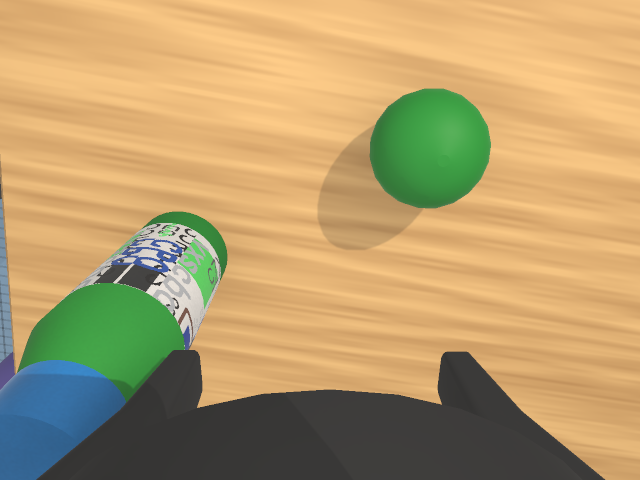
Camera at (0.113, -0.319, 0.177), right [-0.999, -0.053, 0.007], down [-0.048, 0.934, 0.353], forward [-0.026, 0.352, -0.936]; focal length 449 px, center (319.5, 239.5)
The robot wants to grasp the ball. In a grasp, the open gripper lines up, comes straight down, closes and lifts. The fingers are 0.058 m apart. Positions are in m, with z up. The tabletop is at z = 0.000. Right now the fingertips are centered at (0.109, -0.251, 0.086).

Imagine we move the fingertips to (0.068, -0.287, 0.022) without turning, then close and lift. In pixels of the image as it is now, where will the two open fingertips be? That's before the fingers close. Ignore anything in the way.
(358, 177) and (523, 178)

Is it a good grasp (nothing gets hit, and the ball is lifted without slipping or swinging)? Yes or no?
Yes

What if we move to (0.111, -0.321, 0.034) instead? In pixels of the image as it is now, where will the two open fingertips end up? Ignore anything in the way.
(225, 63) and (420, 65)

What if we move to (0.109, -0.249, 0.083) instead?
(204, 368) and (435, 369)

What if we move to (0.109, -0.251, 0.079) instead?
(207, 354) and (432, 356)

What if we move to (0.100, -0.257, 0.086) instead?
(235, 351) and (477, 353)

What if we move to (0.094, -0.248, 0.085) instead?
(263, 380) and (495, 381)

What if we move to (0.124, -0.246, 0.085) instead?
(141, 382) and (375, 383)
